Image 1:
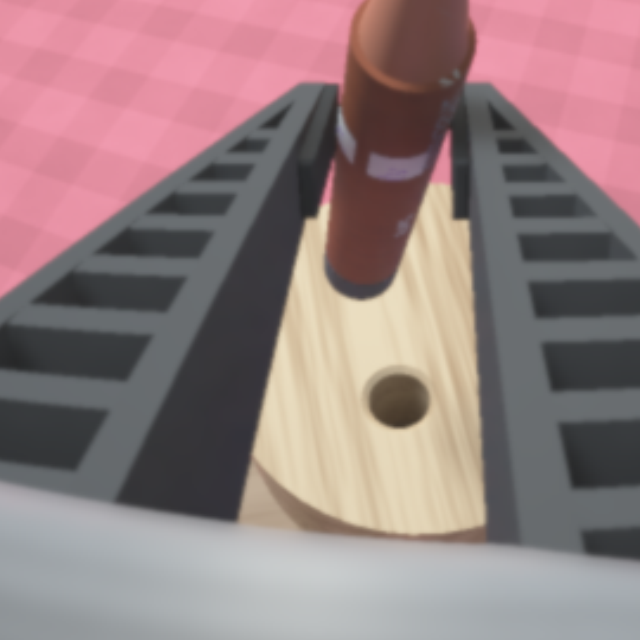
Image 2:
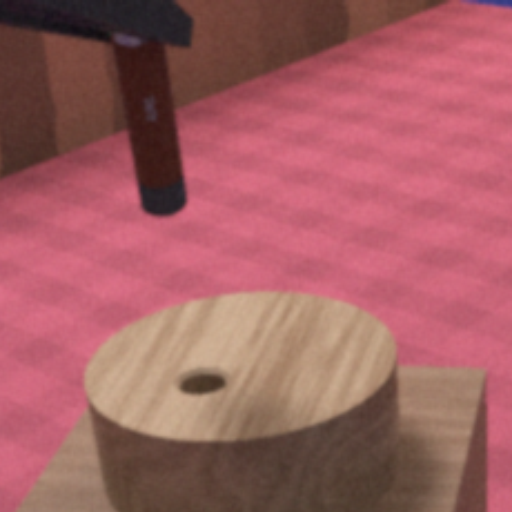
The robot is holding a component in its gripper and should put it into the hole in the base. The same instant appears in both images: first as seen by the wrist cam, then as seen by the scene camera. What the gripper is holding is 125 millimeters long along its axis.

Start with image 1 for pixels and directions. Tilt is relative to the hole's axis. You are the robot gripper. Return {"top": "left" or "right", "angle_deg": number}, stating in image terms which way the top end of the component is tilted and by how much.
{"top": "right", "angle_deg": 7}

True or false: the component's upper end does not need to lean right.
true

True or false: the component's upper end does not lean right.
false

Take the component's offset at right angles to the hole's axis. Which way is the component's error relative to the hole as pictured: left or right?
Left

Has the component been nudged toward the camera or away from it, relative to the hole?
Away from it

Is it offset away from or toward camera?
Away

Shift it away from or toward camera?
Toward

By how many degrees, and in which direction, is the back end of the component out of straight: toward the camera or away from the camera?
16°, toward the camera

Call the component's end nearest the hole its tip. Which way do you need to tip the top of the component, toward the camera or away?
away
